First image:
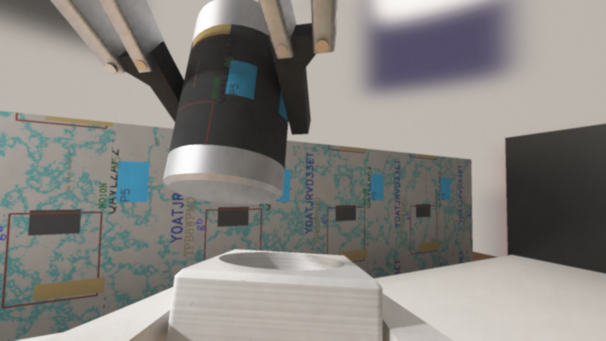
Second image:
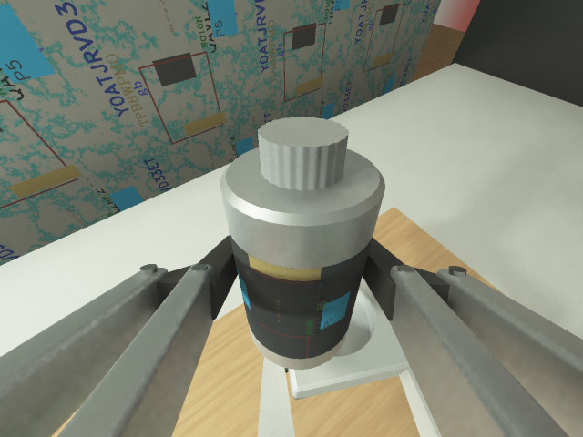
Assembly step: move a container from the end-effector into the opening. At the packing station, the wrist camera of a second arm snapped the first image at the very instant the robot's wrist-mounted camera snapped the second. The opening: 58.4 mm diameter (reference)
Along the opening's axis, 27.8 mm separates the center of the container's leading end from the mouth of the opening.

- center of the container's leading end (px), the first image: (225, 194)
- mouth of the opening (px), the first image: (282, 259)
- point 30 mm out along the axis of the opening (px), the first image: (286, 196)
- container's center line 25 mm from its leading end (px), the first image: (232, 142)
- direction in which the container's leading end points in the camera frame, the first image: [-0.05, 0.96, -0.29]
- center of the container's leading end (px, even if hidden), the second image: (298, 318)
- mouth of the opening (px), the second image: (330, 307)
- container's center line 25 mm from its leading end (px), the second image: (298, 288)
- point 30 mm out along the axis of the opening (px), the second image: (337, 283)
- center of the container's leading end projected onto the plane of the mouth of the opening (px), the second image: (296, 338)
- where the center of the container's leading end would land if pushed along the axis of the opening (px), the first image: (218, 260)
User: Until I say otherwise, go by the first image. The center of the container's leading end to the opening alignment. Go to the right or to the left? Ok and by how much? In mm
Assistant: 28.3 mm right
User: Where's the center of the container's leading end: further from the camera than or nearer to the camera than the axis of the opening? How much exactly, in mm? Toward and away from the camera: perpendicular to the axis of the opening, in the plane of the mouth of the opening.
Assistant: 10.1 mm nearer
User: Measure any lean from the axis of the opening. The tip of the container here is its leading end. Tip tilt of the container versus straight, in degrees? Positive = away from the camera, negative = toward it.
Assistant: -6°
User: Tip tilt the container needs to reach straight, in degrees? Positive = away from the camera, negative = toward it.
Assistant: +6°
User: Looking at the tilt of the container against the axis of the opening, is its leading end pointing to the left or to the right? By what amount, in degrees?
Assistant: 1° left
